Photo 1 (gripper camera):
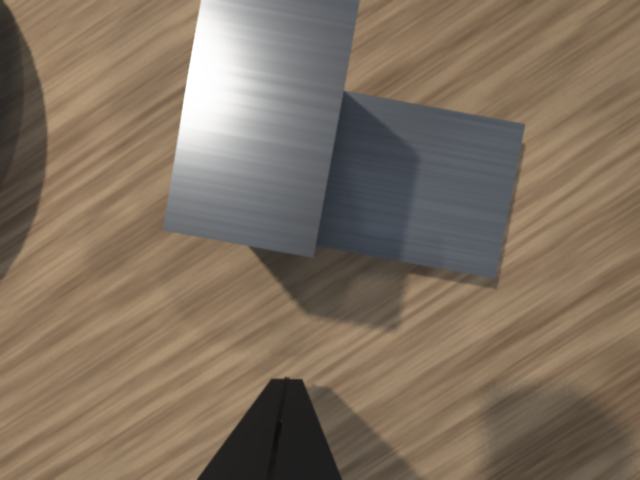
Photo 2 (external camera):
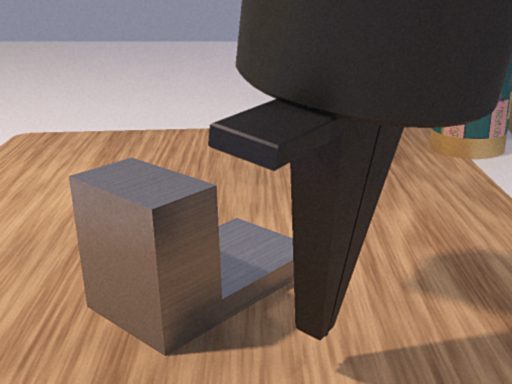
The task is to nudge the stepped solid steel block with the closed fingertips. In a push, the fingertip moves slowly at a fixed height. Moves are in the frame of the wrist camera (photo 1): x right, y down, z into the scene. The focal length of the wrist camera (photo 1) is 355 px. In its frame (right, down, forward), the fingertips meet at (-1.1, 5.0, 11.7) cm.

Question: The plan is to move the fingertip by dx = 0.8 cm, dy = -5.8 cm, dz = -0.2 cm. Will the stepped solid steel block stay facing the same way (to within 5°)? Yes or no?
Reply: Yes
